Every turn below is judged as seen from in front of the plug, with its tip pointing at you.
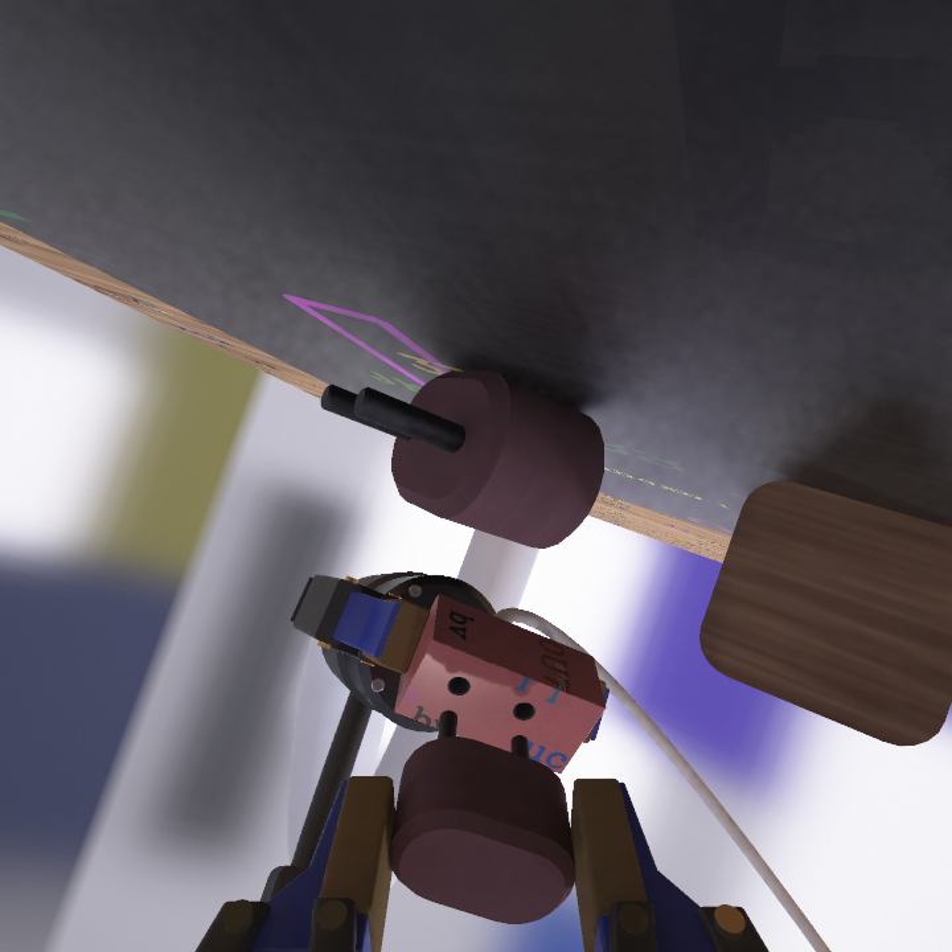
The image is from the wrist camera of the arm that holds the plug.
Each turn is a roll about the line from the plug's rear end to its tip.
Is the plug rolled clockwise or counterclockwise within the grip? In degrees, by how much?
counterclockwise, 23°
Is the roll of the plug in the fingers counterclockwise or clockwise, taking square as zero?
counterclockwise
